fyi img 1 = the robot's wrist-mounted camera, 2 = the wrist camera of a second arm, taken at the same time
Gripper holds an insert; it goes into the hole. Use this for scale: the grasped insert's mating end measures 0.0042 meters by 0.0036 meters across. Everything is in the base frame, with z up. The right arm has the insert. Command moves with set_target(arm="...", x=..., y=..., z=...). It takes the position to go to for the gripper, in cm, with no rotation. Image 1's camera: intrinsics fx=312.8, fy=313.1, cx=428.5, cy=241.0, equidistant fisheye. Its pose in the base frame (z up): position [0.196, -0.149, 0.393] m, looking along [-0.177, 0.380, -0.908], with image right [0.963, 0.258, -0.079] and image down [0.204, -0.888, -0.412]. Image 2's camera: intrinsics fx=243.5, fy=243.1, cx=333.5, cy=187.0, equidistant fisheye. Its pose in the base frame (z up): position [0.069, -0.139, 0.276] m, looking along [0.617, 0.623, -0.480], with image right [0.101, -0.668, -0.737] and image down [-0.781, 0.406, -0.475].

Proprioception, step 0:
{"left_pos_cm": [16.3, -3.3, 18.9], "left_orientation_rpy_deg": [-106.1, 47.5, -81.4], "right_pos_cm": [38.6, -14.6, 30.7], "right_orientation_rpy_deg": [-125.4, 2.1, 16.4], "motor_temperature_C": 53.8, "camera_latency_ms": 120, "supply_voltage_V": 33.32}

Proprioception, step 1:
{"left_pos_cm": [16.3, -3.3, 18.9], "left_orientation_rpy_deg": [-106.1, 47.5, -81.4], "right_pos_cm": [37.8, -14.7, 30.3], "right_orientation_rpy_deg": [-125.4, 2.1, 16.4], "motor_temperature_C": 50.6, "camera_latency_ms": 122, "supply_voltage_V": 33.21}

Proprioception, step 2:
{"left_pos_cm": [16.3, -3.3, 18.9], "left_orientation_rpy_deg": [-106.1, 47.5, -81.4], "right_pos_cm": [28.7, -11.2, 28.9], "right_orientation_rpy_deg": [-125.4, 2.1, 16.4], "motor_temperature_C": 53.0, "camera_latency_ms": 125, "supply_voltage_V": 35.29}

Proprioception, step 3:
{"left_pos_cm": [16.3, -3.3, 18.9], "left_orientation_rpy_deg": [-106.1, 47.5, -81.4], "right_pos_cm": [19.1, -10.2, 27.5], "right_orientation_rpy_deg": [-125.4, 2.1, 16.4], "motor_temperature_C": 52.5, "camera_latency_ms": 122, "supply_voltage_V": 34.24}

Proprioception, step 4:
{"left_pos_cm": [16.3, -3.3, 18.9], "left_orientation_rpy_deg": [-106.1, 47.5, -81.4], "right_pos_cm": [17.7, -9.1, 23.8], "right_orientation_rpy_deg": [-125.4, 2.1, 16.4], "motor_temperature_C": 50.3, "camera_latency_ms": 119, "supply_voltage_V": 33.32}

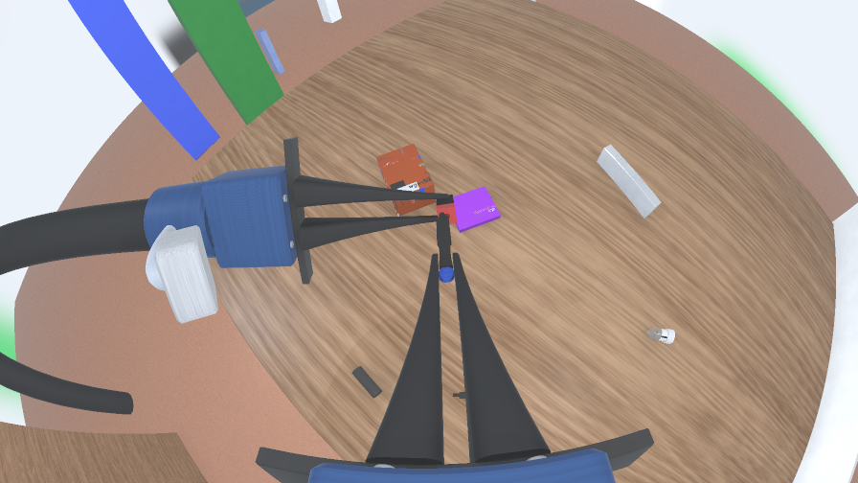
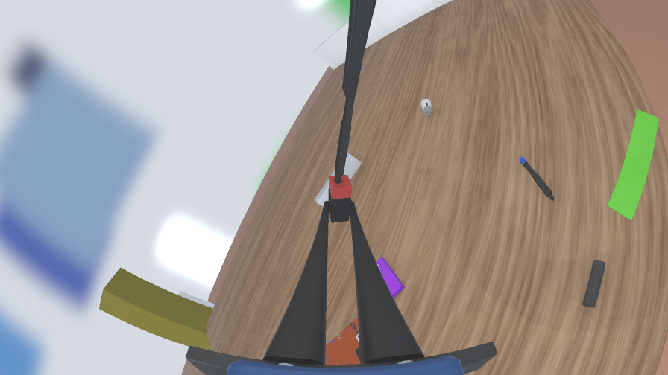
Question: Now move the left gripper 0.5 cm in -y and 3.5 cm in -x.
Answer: set_target(arm="left", x=12.8, y=-3.8, z=18.9)
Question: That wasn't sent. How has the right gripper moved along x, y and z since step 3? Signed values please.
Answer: [-1.4, 1.1, -3.7]
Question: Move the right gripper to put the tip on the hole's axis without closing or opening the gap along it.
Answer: set_target(arm="right", x=18.0, y=-9.2, z=23.6)
